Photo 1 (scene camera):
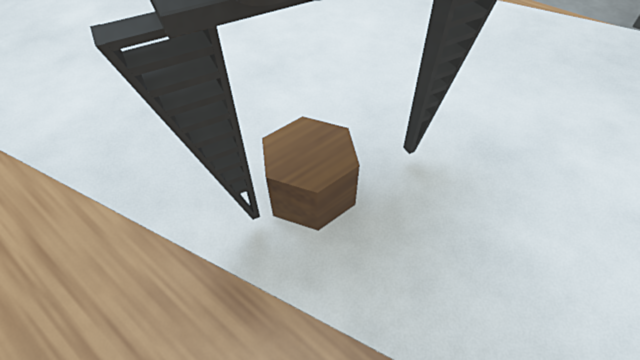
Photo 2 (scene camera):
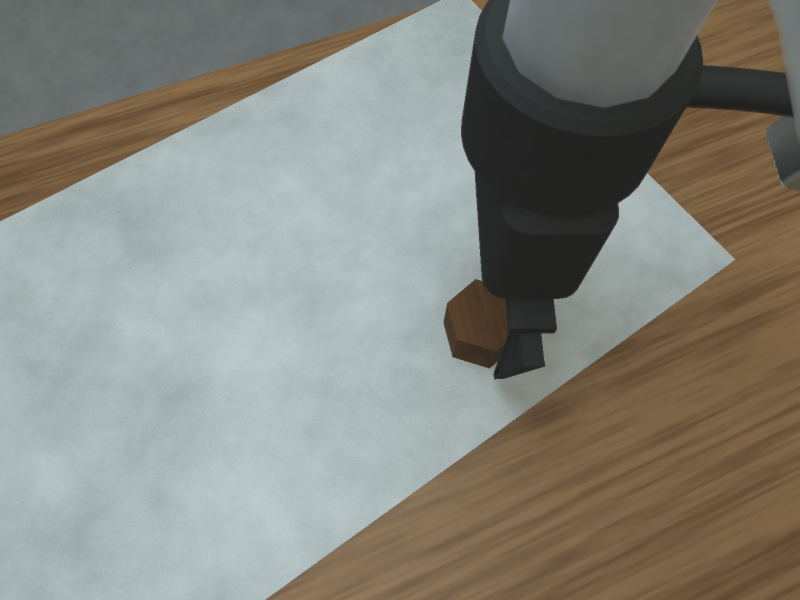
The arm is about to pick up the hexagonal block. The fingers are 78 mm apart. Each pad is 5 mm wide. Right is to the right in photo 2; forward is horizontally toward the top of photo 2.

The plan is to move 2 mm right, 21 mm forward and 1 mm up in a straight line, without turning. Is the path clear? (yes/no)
no
